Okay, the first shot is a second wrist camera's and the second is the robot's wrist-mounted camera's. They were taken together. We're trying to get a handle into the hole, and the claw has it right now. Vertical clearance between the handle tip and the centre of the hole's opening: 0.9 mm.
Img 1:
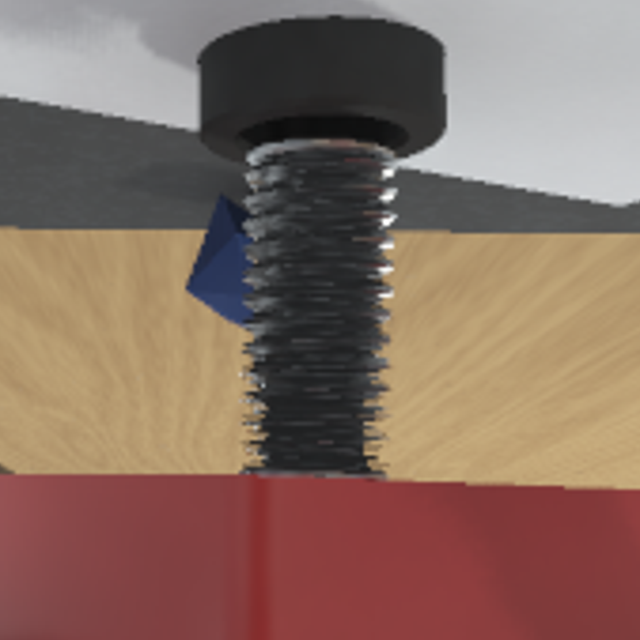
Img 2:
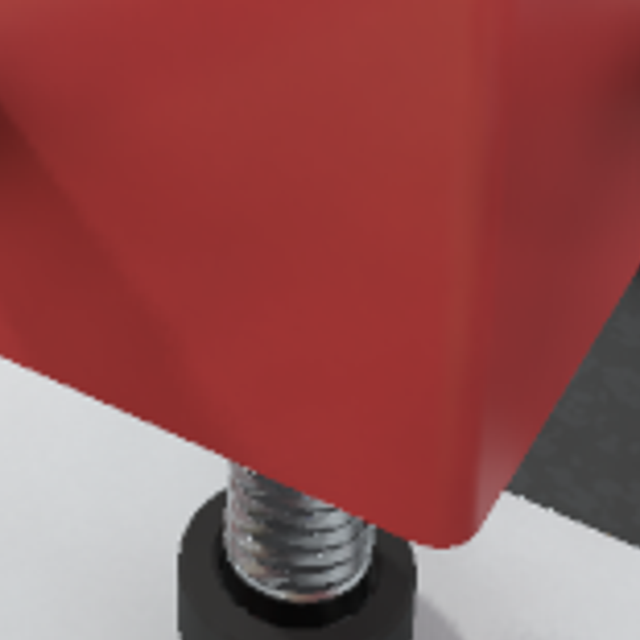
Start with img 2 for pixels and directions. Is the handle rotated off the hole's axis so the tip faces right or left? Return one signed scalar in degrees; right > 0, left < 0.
-1
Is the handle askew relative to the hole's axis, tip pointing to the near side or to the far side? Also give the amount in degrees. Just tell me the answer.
Near side, 4 degrees
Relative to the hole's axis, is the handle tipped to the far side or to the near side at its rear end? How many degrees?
Far side, 4 degrees
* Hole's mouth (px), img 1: (321, 139)
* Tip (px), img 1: (321, 152)
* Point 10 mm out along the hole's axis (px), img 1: (322, 291)
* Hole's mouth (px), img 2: (297, 558)
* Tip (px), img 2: (297, 550)
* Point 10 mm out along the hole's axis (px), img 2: (301, 445)
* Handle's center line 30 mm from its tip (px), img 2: (324, 166)
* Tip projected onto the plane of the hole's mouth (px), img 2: (297, 559)
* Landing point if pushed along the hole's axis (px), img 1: (321, 139)
